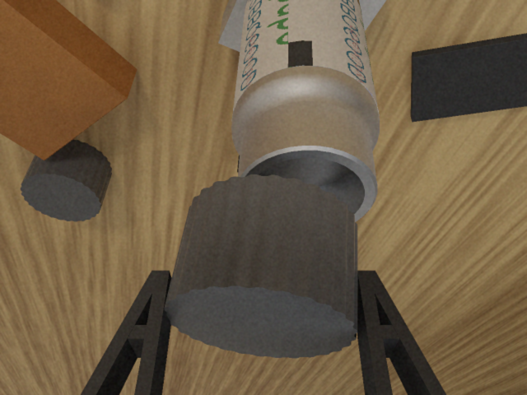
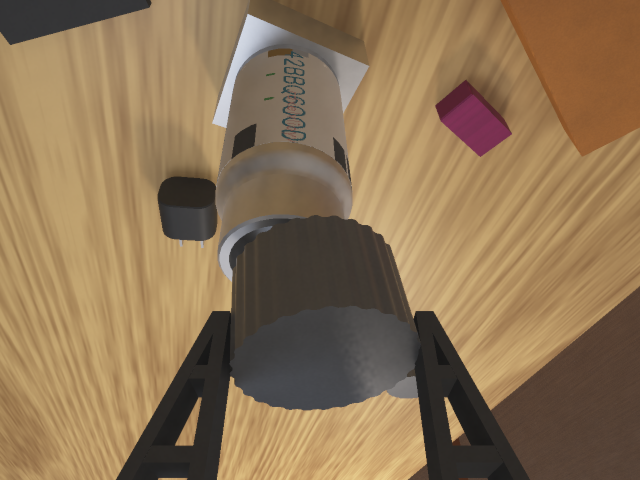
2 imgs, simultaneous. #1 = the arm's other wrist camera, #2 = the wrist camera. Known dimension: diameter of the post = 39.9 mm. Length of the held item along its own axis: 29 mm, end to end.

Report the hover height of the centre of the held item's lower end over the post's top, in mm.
8.2 mm

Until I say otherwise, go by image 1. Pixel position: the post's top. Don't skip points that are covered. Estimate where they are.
[306, 197]

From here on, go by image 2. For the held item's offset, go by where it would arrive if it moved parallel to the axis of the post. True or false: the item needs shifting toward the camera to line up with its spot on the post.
False

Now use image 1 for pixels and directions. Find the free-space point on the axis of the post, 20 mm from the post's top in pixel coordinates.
[307, 257]

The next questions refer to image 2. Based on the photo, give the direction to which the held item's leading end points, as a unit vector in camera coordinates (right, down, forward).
[-0.11, -0.69, 0.71]

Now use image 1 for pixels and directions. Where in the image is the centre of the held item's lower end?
[272, 226]

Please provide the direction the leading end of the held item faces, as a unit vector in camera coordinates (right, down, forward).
[0.11, -0.81, 0.57]

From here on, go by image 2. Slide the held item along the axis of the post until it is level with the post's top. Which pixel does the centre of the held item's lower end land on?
[314, 254]

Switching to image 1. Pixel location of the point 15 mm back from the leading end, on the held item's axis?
[266, 275]

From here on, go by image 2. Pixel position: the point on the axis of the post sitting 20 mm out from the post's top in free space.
[281, 318]

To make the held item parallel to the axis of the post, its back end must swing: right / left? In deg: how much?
left, 4°

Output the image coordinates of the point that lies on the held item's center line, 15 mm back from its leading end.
[320, 318]

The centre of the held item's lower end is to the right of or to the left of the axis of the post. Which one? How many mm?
right, 9.4 mm

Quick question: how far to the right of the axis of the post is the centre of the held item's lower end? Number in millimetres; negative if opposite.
9.4

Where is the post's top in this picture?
[283, 262]

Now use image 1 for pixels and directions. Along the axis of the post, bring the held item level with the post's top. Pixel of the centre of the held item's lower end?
[272, 203]

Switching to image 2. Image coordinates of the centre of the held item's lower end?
[314, 276]

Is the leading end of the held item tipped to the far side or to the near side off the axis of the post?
far side

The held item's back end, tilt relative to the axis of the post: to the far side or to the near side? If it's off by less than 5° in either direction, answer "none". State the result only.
none

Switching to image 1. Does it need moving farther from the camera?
No.

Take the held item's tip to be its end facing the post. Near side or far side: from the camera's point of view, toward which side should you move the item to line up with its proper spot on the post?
Near side
